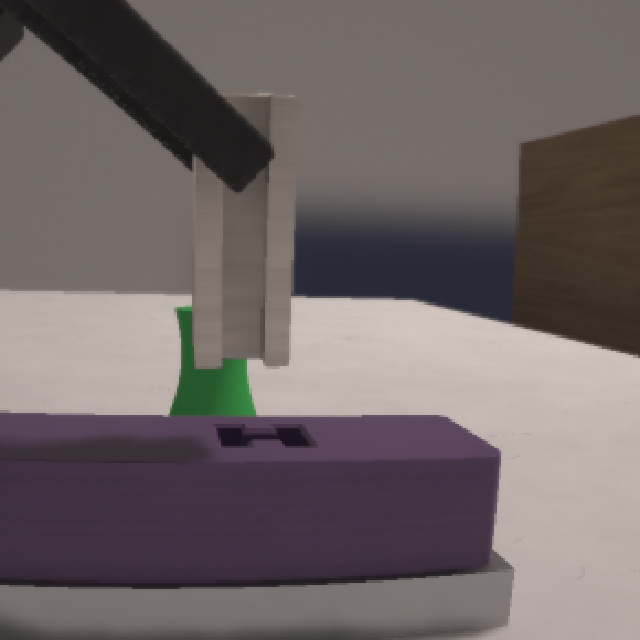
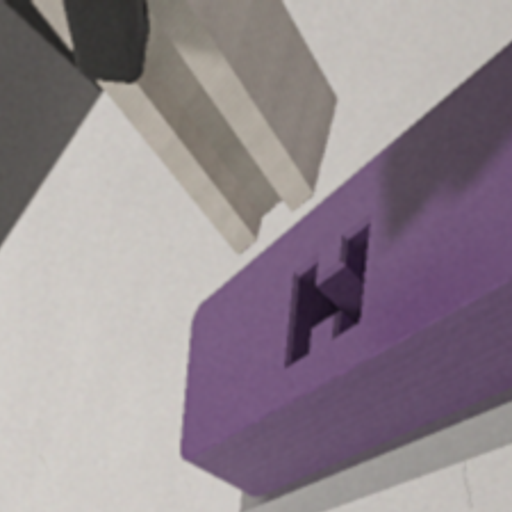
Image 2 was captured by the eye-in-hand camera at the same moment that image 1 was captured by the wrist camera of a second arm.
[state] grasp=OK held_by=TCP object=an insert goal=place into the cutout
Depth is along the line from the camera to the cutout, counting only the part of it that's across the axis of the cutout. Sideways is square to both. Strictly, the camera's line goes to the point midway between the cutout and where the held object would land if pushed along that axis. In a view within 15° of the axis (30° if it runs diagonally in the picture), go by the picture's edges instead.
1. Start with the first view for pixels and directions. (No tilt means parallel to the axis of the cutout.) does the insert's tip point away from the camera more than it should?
yes
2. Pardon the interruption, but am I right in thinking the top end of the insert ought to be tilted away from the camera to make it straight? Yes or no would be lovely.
Yes
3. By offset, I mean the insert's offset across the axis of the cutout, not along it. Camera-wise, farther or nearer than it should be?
Nearer
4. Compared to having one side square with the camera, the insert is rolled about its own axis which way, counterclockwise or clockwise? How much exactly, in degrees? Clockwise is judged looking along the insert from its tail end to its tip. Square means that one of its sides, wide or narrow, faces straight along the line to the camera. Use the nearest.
5° counterclockwise
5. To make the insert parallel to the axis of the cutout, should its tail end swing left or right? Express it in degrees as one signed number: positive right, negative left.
1
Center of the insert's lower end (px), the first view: (238, 352)
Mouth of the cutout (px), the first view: (262, 434)
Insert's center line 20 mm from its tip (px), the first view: (240, 249)
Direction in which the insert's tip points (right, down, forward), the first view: [-0.04, 0.96, 0.28]
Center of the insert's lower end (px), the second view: (286, 183)
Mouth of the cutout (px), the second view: (325, 295)
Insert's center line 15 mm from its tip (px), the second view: (223, 90)
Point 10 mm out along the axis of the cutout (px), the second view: (289, 262)
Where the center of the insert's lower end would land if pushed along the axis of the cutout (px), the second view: (351, 250)
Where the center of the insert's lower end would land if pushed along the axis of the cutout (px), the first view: (236, 440)
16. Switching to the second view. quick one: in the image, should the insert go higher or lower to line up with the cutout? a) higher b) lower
b
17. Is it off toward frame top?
Yes
